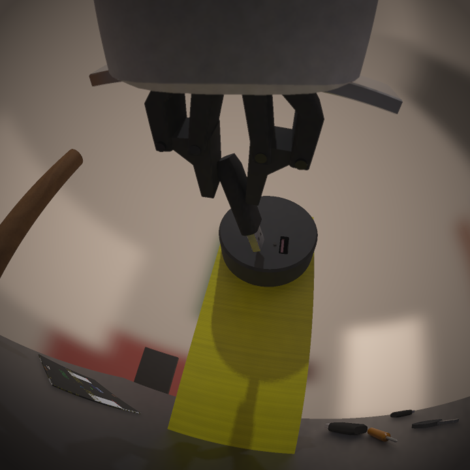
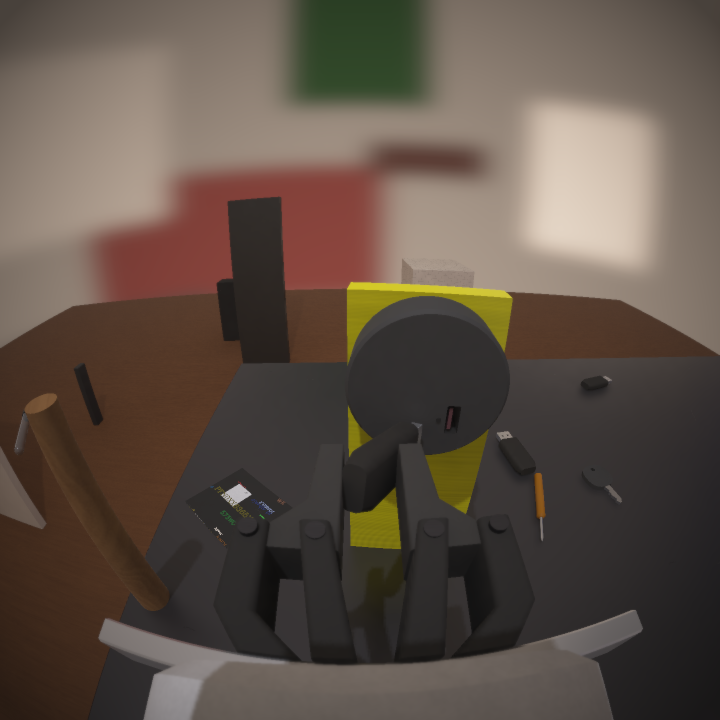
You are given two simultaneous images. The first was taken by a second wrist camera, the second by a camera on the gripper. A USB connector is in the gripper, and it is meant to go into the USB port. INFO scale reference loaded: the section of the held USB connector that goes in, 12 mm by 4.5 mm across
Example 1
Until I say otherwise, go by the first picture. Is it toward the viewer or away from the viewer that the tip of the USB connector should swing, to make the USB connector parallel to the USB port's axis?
Away

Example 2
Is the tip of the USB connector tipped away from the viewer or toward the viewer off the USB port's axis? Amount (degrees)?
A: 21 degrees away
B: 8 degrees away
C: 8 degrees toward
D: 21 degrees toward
D

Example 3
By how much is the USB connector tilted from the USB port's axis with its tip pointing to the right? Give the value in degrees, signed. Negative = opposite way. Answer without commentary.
21

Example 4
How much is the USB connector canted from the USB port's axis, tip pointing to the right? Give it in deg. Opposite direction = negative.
21

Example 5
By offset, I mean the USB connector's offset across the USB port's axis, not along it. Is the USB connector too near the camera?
Yes

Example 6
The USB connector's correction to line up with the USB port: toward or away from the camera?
Away

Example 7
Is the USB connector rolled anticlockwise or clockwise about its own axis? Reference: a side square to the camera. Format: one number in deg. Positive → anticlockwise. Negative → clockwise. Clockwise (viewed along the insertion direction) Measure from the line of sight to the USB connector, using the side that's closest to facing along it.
-21
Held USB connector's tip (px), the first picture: (259, 245)
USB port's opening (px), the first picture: (284, 245)
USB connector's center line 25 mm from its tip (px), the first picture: (244, 205)
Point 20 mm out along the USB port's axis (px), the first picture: (287, 221)
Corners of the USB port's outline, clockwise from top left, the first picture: (280, 236), (289, 237), (287, 254), (278, 253)
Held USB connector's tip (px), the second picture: (415, 438)
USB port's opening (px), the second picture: (452, 420)
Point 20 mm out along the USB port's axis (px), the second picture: (459, 453)
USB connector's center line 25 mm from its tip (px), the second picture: (391, 458)
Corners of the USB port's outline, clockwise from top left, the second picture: (447, 406), (461, 406), (456, 433), (443, 433)
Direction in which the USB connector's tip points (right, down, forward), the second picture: [0.45, -0.06, 0.89]
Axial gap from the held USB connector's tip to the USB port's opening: 4.4 mm
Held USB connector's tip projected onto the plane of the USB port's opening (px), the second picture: (415, 431)
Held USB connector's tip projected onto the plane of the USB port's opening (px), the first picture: (258, 250)

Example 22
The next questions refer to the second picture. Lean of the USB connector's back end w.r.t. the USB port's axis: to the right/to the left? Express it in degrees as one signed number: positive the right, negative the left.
-16

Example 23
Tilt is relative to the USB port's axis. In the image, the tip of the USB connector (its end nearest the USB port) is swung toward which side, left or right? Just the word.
right

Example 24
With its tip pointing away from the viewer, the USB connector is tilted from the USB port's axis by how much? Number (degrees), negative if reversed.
24
